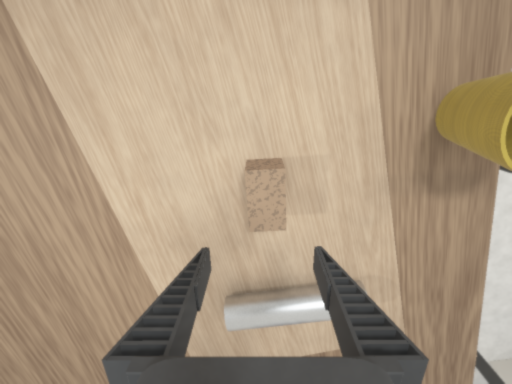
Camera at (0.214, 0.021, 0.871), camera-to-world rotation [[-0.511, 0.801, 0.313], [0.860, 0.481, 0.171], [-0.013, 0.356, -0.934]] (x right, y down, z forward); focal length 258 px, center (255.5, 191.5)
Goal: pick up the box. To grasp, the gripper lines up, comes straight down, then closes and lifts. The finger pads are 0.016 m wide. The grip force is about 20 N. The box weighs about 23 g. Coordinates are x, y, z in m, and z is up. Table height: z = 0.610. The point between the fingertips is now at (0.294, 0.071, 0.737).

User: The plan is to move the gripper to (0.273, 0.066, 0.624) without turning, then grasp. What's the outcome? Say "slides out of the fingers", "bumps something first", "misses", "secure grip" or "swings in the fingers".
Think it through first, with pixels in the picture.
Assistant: Open fingertips: (235, 172) and (299, 171)
Their height above the table: 0.014 m
Way in: clear.
The fingers overlap it by 0.027 m from their tips.
Width at the pads: 0.035 m
Once gripped, the pads press on it head-on.
Weight: about 23 g
Center of mass: (265, 193), 0.021 m horizontally from the middle of where it's gripped
The pads can hold that.
Answer: secure grip

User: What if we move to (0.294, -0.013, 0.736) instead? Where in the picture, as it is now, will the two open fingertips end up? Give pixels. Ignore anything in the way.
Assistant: (78, 191) and (189, 190)

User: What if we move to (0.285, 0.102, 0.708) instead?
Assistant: (260, 243) and (347, 242)
